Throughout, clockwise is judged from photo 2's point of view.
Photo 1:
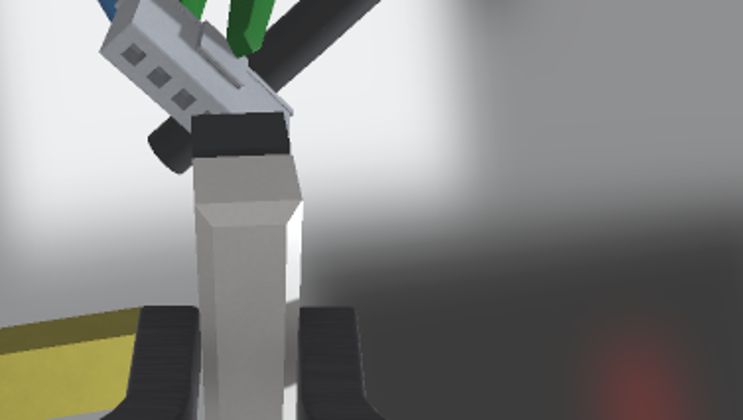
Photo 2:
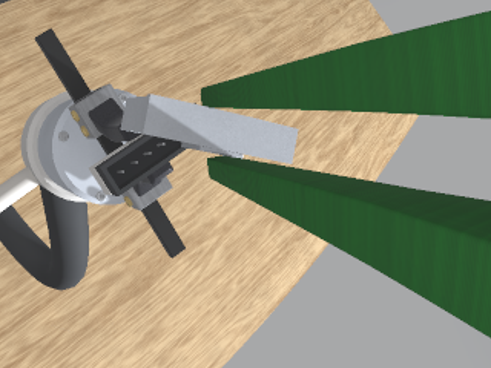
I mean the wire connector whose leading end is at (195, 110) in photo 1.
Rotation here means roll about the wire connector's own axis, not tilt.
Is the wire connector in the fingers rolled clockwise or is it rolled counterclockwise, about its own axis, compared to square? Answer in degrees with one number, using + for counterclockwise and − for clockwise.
-18.0
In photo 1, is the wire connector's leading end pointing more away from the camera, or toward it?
Toward
